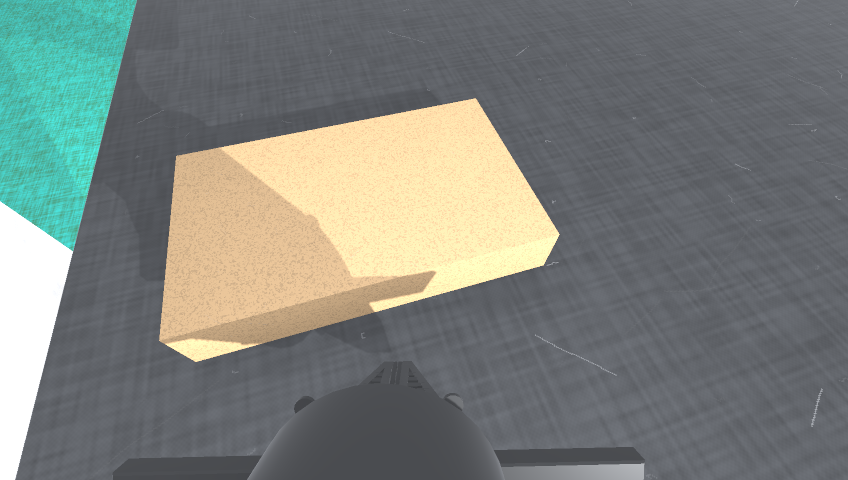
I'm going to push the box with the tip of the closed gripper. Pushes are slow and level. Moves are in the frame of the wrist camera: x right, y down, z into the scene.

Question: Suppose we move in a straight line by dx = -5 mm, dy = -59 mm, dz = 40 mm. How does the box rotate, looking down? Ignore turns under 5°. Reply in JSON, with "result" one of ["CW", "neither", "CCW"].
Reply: {"result": "CCW"}

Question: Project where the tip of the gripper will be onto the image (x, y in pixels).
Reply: (392, 233)

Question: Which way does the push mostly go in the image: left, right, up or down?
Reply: up

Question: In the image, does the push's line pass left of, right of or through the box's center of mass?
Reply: Right of it

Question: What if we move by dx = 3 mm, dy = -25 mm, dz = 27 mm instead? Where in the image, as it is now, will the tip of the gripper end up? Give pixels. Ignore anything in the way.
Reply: (408, 300)
